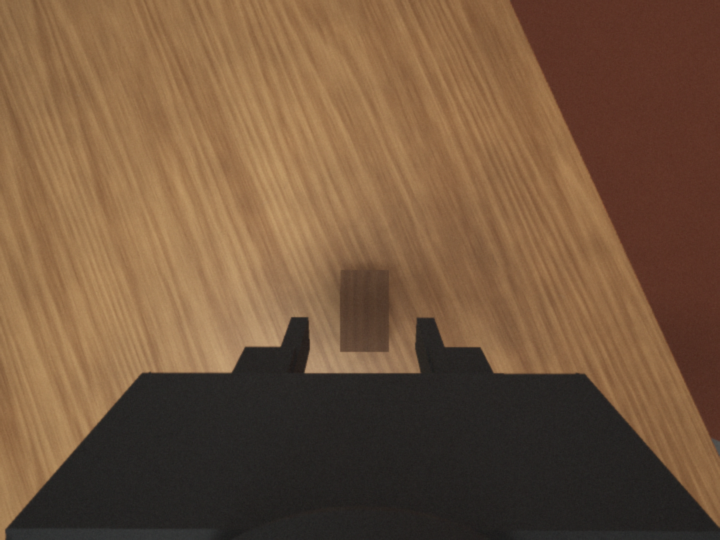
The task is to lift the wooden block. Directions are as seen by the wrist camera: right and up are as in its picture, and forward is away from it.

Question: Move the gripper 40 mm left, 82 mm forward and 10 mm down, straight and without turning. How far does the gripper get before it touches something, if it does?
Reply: About 75 mm
